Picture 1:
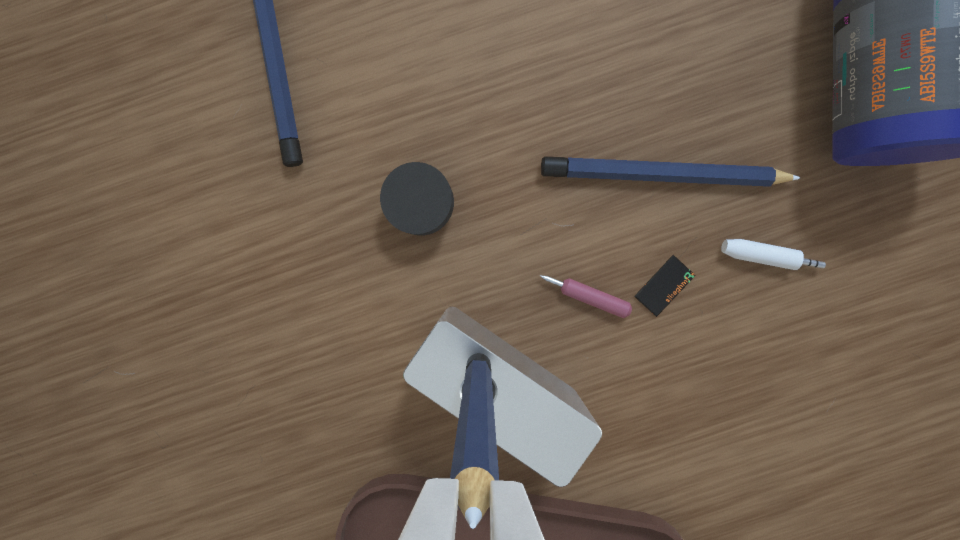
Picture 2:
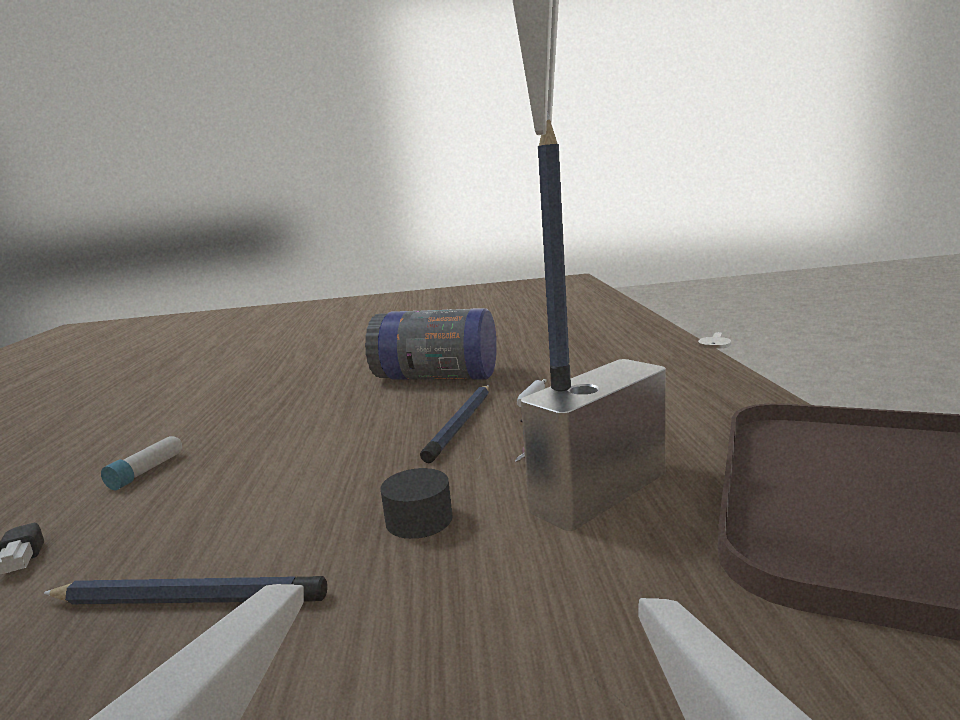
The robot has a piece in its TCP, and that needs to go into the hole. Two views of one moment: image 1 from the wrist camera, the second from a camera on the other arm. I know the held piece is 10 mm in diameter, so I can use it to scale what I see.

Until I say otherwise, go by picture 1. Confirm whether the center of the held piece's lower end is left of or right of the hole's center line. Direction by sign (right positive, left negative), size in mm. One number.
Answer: 0.0
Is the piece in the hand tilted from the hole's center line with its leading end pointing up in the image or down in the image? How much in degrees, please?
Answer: 0°
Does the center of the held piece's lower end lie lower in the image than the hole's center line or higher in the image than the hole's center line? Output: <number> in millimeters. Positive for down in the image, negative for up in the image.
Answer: -11.2
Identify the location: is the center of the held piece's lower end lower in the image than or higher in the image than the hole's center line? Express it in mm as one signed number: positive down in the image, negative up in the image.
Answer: -11.2
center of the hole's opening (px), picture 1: (478, 391)
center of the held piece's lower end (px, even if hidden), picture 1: (478, 364)
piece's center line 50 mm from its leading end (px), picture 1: (477, 397)
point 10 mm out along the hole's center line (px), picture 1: (478, 398)
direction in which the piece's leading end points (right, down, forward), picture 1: [0.01, -0.03, 1.00]
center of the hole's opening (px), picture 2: (583, 389)
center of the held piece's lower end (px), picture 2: (561, 388)
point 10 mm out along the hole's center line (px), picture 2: (582, 370)
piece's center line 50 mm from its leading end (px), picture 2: (555, 290)
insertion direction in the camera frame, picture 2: [0.09, 0.96, 0.27]
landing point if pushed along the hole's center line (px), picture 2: (561, 388)
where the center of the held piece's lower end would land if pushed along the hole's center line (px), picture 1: (478, 364)
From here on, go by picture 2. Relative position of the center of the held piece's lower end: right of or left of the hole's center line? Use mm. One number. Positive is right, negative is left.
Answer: -11.1
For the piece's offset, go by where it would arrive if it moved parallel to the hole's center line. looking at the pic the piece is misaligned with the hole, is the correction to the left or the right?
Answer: to the right
